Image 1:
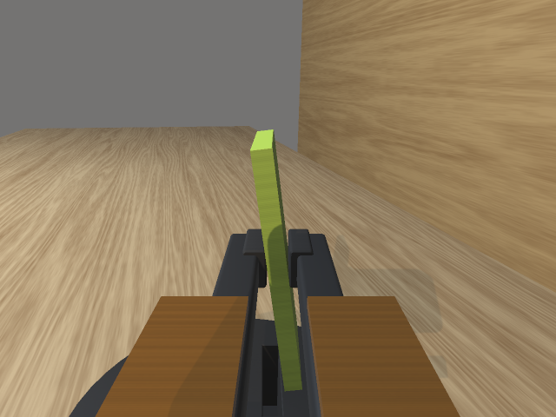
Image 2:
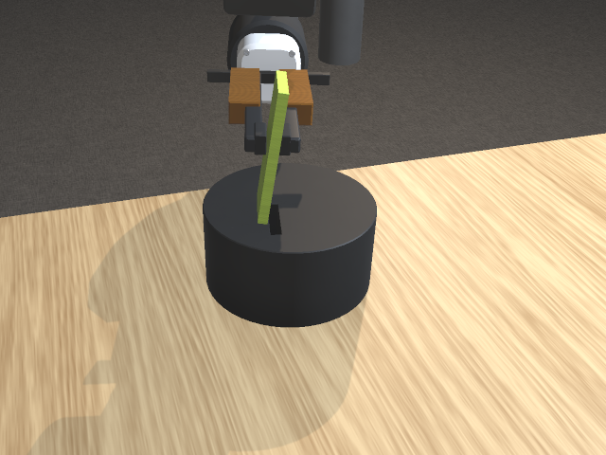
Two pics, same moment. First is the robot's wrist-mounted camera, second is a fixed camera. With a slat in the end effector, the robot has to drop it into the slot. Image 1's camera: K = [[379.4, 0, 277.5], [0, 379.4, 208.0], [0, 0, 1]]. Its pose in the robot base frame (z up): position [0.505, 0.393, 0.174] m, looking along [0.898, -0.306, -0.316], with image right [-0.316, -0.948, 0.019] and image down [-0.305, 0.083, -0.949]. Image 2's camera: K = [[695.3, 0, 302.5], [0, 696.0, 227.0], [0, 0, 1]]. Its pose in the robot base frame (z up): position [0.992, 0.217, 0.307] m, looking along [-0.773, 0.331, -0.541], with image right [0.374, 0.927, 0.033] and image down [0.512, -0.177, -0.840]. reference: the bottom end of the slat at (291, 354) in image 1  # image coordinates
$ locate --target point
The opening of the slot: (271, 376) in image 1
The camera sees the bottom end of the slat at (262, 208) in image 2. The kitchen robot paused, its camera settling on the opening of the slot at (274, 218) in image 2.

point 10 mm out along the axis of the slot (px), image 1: (271, 355)
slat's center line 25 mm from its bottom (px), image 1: (284, 301)
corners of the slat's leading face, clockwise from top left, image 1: (283, 325), (297, 324), (302, 390), (284, 391)
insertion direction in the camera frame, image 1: [-0.02, 0.95, 0.32]
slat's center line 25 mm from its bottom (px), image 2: (267, 175)
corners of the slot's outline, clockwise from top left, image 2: (267, 203), (277, 203), (281, 234), (270, 234)
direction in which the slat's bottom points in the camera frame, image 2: [-0.17, 0.84, 0.51]
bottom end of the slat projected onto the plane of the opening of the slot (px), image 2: (262, 220)
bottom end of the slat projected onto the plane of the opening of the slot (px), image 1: (291, 372)

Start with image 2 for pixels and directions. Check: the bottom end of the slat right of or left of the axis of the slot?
left

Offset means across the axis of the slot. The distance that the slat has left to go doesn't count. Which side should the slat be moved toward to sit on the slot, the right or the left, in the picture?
right

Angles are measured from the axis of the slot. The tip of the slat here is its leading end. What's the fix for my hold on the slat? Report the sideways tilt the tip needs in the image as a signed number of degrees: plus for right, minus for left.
8°

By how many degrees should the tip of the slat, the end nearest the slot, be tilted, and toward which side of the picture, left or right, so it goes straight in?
8° to the right

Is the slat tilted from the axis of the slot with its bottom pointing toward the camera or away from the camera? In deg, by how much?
1° toward

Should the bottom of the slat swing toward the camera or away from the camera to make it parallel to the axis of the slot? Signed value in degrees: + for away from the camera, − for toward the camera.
1

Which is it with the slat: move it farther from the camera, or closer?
Move it farther from the camera, 2.6 mm.

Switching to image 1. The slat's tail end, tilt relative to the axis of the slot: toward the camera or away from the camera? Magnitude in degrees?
1° toward

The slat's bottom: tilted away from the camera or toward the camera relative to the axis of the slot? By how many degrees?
1° away
